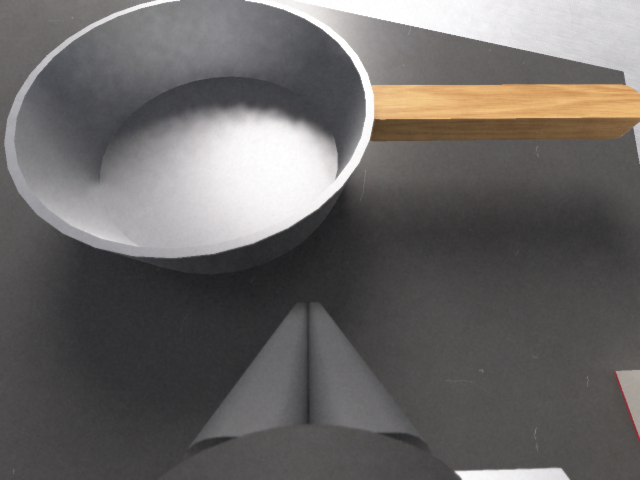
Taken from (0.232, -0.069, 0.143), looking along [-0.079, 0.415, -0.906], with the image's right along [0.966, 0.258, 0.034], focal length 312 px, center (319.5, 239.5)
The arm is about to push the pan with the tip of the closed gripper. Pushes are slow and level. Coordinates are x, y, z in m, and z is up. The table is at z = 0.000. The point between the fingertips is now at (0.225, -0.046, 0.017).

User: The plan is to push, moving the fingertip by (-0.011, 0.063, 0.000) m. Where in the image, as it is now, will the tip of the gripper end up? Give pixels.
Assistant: (320, 187)

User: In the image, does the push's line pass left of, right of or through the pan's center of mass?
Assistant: Right of it

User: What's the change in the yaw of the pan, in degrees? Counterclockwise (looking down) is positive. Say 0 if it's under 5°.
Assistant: 14

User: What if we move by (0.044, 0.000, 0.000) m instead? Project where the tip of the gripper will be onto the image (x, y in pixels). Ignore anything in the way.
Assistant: (417, 350)

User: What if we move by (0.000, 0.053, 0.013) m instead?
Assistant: (341, 193)

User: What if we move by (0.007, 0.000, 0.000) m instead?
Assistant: (325, 324)
